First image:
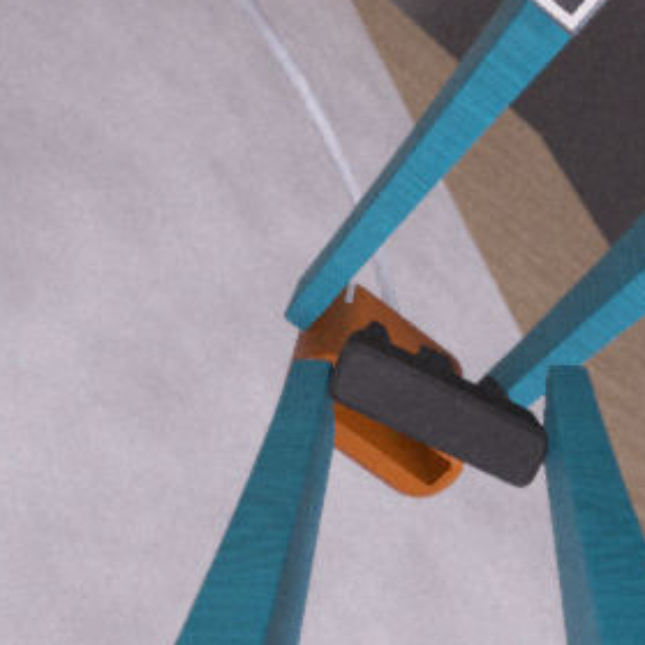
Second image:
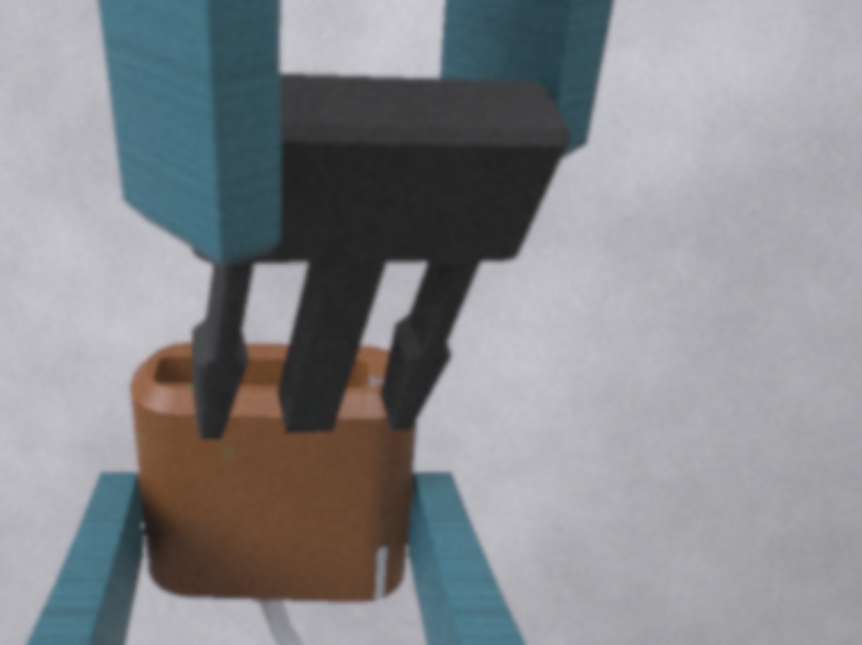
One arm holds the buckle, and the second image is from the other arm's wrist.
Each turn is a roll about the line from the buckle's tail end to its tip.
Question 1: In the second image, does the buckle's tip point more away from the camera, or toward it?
Away
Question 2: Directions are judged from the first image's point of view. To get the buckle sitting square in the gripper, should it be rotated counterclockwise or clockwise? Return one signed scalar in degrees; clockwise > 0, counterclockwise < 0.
-25
